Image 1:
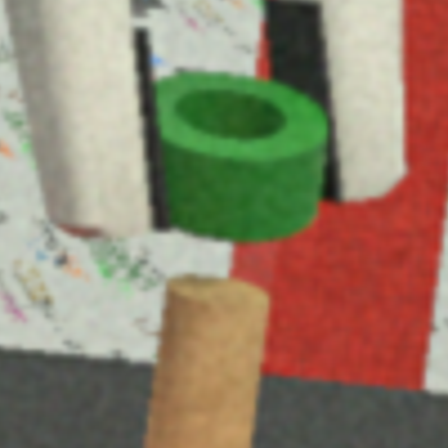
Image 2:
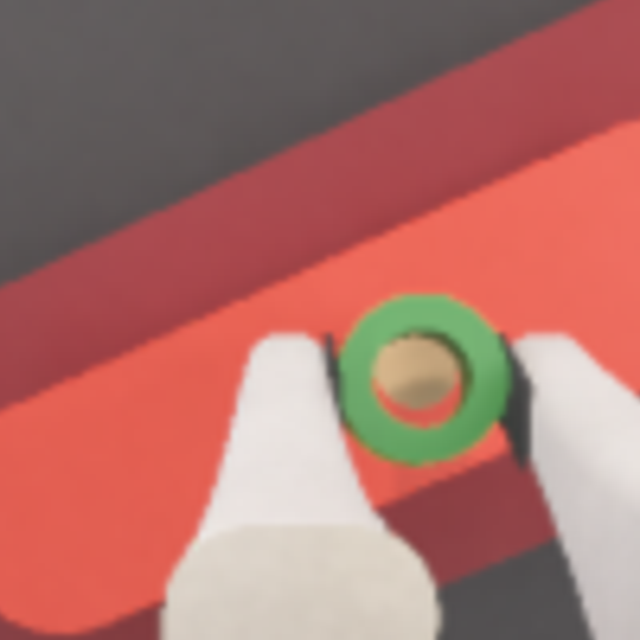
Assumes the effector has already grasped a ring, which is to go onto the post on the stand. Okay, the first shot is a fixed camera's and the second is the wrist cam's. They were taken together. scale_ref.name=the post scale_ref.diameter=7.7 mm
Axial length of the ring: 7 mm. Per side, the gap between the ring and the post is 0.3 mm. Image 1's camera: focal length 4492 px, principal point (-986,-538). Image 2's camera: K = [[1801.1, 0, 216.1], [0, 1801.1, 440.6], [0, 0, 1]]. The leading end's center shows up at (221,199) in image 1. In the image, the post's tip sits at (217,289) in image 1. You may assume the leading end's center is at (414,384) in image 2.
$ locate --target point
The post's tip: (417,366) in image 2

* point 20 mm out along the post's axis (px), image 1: (249,36)
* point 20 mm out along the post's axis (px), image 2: (406,390)
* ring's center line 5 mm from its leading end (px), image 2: (420,380)
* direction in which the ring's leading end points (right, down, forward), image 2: [0.01, 0.05, 1.00]
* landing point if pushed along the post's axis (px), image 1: (210,286)
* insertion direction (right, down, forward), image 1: [-0.09, 0.99, 0.12]
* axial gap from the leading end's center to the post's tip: 6.9 mm
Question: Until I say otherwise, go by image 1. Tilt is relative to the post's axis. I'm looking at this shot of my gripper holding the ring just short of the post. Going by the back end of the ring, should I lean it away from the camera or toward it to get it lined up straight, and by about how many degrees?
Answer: Away from the camera, 13.3°
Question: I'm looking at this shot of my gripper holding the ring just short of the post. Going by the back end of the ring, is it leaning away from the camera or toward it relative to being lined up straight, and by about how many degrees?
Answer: Toward the camera, 13.3°
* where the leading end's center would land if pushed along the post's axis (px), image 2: (417,376)
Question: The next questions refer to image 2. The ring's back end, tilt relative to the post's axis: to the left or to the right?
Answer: right
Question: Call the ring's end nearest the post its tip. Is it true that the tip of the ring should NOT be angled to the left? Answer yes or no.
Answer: yes
